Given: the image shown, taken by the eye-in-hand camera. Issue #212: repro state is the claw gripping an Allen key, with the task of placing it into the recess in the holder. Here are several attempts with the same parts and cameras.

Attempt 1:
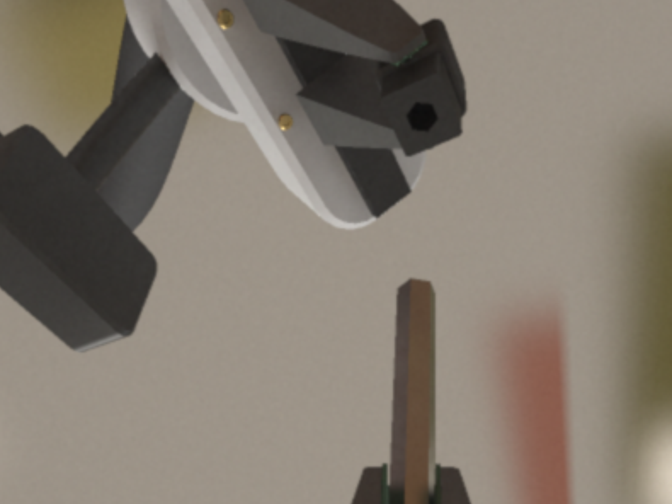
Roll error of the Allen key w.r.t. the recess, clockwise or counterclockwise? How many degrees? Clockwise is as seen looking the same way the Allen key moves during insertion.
clockwise, 6°
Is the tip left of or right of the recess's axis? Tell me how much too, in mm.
left, 1 mm
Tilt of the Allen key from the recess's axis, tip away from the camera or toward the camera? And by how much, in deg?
toward, 6°
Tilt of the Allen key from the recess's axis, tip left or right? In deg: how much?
right, 1°
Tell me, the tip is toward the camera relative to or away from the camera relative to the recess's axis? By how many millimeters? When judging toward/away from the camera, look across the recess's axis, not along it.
away, 1 mm

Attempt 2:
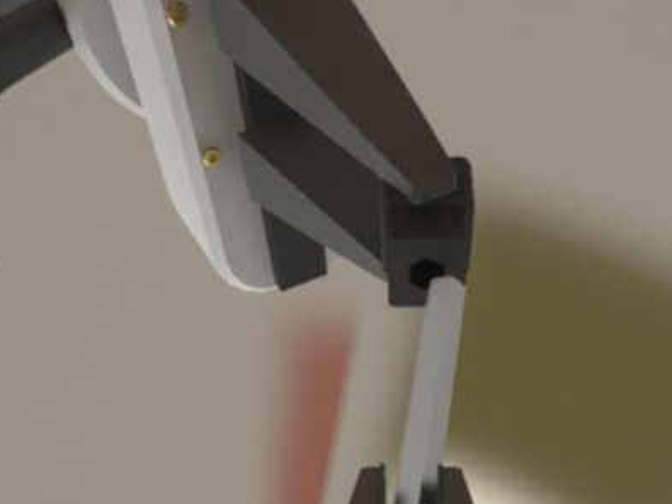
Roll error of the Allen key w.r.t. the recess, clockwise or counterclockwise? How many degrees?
clockwise, 12°
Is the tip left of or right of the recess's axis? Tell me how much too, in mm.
right, 4 mm
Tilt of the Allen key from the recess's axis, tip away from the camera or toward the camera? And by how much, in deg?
toward, 7°
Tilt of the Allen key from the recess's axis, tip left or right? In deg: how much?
right, 8°
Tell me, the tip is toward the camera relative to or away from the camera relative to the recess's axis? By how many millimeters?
0 mm

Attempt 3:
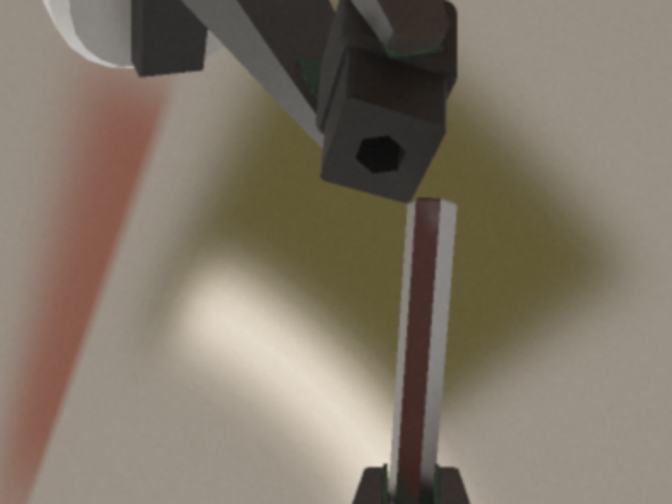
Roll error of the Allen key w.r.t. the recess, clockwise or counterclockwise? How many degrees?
0°
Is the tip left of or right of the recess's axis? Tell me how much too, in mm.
right, 8 mm
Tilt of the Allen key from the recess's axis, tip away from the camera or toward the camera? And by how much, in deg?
toward, 31°
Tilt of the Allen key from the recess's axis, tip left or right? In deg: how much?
right, 2°
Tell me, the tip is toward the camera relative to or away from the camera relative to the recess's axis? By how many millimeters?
away, 3 mm

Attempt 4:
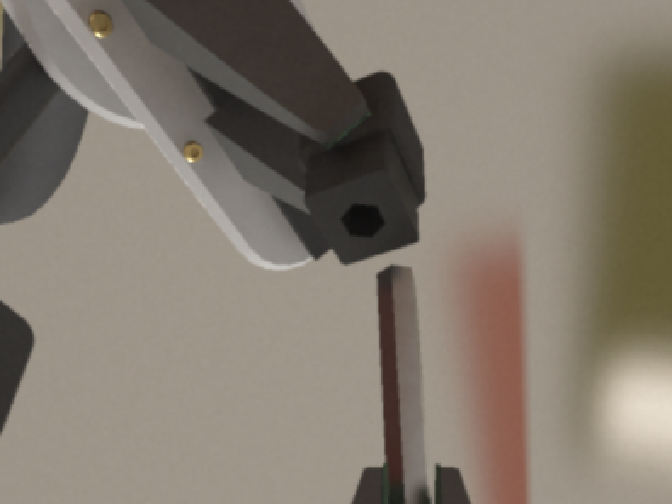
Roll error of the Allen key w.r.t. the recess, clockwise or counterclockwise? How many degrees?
clockwise, 9°
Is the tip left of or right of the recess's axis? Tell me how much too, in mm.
right, 5 mm
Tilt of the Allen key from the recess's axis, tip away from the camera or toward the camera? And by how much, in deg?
toward, 6°
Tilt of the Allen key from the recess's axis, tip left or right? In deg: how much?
left, 2°
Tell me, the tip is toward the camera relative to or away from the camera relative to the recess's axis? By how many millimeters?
away, 12 mm

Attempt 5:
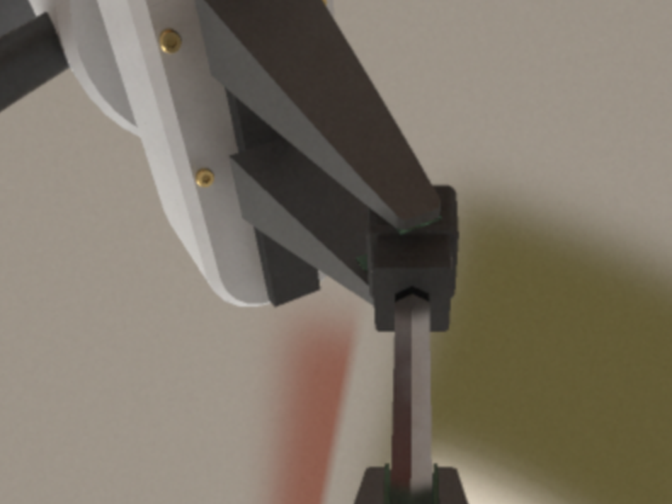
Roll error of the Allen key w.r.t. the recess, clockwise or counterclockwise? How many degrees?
0°
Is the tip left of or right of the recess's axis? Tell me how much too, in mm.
0 mm
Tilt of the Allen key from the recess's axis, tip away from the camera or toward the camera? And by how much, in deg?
0°
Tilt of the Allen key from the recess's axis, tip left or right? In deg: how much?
0°
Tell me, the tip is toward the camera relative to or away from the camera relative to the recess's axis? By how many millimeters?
0 mm

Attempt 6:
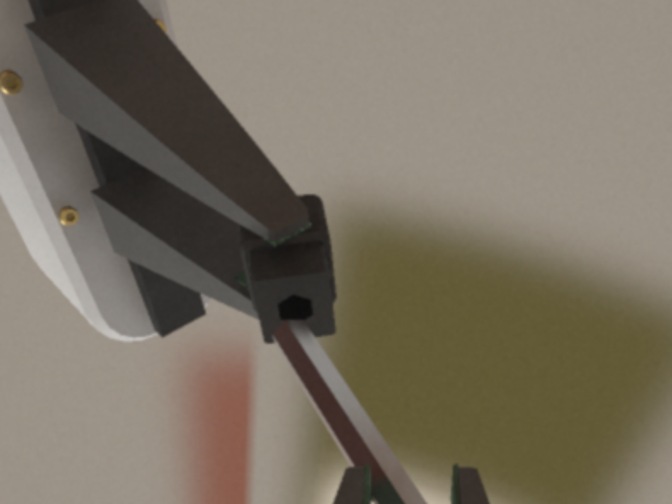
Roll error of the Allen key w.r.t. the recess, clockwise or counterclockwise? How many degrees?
counterclockwise, 7°
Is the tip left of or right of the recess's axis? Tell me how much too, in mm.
left, 2 mm
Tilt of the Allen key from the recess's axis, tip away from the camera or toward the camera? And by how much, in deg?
away, 2°
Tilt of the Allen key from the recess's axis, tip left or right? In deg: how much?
left, 17°
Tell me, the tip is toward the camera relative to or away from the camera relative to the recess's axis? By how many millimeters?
toward, 1 mm

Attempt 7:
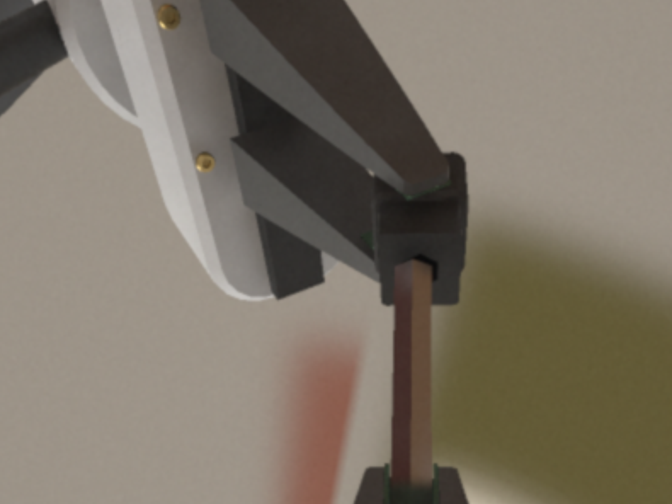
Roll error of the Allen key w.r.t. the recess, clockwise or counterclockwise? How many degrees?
counterclockwise, 1°
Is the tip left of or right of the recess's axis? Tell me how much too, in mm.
left, 1 mm
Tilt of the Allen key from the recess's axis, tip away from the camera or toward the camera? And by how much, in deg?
toward, 14°
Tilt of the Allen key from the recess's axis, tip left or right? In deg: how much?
0°
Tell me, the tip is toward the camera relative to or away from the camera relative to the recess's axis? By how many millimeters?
toward, 1 mm

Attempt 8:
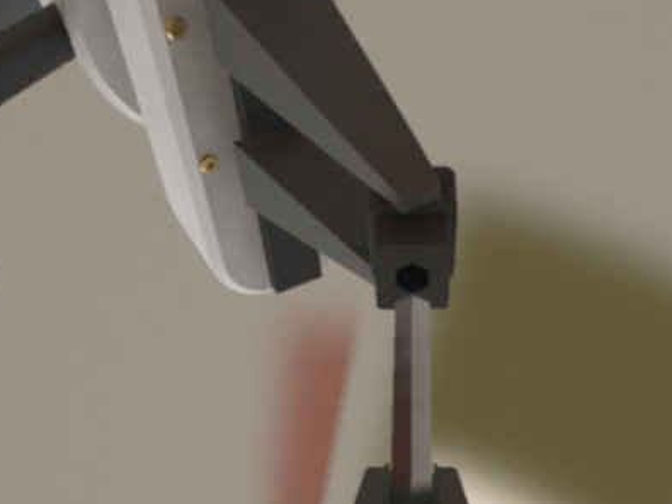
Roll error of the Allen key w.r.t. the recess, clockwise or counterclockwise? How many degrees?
0°
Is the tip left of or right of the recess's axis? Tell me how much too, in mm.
0 mm
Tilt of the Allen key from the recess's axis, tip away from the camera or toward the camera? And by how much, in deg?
0°
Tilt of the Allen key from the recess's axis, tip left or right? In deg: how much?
0°
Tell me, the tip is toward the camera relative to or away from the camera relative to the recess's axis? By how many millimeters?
0 mm
